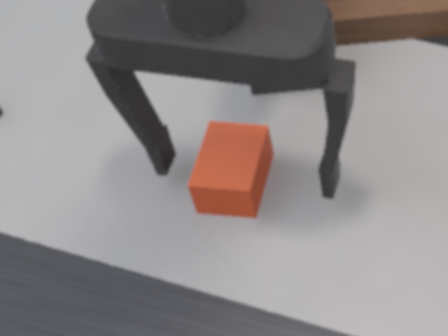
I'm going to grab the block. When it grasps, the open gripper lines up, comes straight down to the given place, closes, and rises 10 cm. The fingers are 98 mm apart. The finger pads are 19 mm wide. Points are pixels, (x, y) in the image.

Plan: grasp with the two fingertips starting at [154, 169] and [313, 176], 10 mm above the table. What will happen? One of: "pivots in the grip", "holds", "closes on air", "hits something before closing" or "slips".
holds
